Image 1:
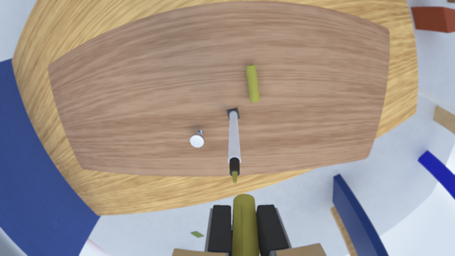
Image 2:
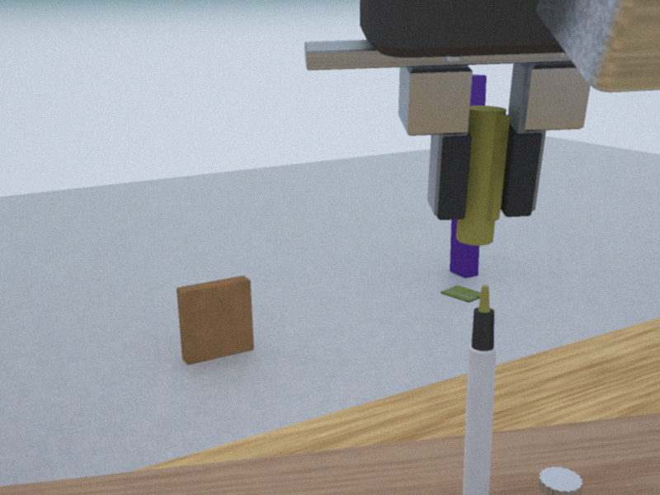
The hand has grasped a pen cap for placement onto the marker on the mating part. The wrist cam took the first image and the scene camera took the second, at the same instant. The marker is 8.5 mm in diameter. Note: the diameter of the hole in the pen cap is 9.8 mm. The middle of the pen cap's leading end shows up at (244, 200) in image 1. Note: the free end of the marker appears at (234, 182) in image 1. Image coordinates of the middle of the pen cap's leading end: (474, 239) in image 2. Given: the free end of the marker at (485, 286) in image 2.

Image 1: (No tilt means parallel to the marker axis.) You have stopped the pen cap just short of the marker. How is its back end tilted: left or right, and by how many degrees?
Left, 2°

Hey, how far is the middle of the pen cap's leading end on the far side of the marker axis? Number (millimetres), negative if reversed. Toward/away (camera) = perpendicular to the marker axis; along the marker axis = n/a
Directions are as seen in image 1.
-1.3

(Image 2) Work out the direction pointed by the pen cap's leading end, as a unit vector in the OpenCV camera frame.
[-0.02, 0.94, 0.33]

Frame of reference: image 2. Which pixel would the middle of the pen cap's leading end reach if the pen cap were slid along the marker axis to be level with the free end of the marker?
(472, 288)

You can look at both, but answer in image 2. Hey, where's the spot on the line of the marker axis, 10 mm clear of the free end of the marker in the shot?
(486, 260)

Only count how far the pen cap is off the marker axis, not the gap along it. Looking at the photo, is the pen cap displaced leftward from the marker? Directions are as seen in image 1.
No

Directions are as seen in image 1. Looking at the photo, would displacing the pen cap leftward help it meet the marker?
Yes

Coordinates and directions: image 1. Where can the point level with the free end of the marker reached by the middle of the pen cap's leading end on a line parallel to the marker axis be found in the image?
(242, 180)

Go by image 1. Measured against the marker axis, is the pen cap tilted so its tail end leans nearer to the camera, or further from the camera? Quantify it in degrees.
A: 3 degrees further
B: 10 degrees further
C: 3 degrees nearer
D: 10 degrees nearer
C

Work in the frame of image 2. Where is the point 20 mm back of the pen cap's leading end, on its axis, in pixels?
(479, 186)

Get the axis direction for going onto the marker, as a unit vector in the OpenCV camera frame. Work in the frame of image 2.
[0.02, 0.96, 0.29]

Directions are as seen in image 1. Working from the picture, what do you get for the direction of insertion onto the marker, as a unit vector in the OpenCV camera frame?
[0.02, -0.43, 0.90]

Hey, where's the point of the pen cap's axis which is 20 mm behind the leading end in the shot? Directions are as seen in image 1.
(244, 227)

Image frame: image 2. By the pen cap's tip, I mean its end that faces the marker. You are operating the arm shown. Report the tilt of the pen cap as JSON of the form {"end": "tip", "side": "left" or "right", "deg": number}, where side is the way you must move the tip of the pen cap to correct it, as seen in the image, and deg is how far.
{"end": "tip", "side": "right", "deg": 3}

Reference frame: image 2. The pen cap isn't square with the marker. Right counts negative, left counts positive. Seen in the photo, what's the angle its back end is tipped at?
-3°
